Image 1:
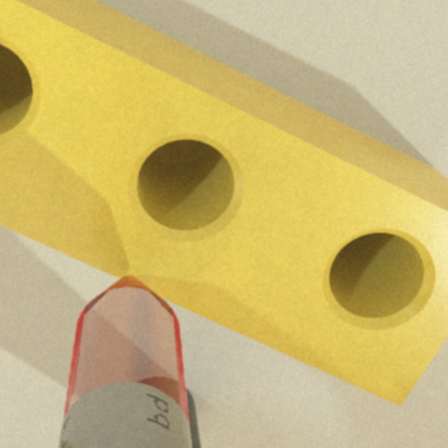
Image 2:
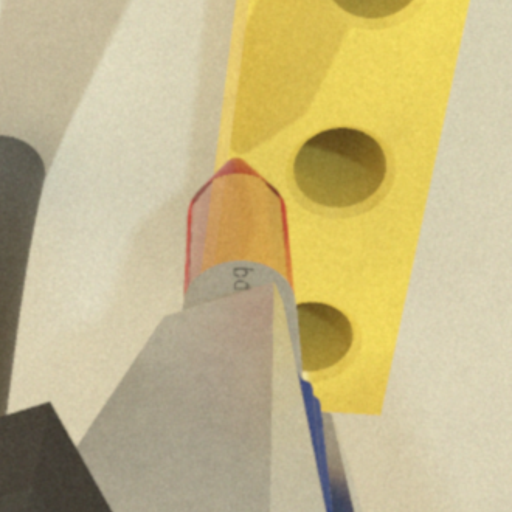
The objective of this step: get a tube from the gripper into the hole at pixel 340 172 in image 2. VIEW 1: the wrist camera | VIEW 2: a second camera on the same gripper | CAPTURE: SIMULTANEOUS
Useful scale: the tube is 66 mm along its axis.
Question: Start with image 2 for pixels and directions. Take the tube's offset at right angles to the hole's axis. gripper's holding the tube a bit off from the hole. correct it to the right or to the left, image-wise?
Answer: to the right

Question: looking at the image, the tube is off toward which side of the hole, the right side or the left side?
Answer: the left side

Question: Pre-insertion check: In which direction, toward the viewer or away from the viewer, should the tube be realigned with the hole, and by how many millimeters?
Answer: Away from the viewer, 4.9 mm
